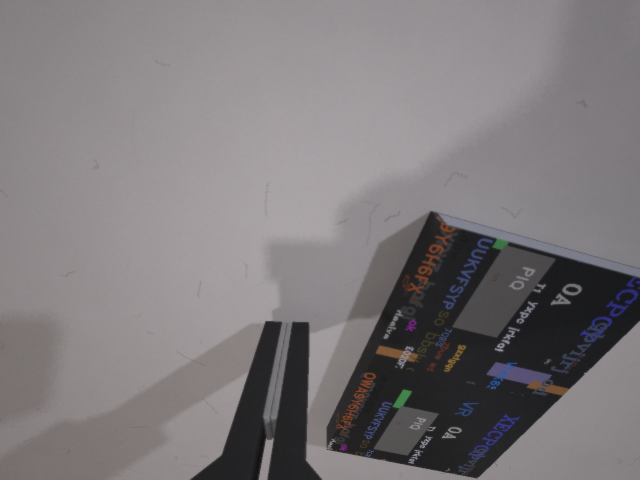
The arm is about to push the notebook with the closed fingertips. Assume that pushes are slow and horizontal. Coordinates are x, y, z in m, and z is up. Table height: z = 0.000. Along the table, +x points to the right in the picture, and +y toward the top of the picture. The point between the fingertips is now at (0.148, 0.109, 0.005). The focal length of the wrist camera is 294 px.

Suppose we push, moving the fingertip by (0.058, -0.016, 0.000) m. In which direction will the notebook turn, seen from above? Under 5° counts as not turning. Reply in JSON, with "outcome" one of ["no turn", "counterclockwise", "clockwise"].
{"outcome": "no turn"}

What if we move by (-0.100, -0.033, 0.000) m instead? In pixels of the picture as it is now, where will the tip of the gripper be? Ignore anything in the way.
(81, 378)

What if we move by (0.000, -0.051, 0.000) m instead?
(293, 409)
